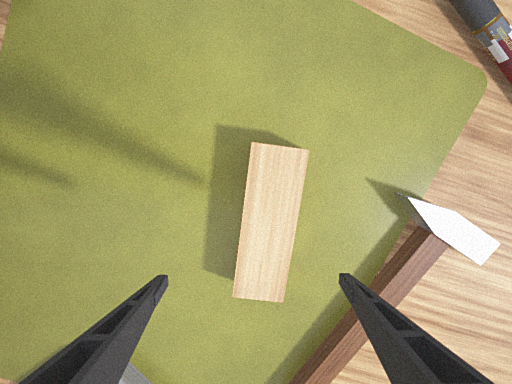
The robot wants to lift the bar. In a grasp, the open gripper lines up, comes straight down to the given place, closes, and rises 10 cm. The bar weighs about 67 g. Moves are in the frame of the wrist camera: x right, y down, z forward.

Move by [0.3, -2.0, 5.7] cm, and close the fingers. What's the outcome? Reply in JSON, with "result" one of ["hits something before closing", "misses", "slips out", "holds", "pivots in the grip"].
{"result": "holds"}
